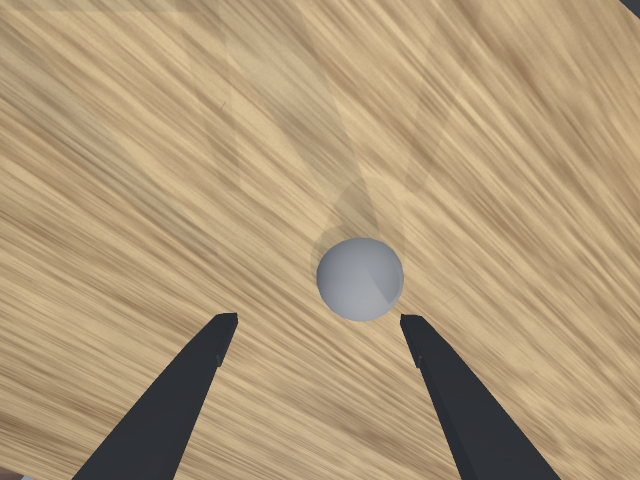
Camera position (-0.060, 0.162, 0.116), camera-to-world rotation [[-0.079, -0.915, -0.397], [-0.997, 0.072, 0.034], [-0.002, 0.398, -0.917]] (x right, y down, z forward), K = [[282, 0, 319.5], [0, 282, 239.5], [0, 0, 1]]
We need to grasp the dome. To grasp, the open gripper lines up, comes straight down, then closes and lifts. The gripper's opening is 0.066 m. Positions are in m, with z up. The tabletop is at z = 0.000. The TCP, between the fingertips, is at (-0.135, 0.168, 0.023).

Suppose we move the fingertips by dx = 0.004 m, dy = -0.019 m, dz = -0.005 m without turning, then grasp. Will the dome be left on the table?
Yes

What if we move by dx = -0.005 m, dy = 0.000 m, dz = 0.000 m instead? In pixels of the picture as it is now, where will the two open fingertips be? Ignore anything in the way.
(239, 327) and (399, 328)

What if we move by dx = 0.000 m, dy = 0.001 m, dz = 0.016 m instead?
(224, 346) and (409, 347)
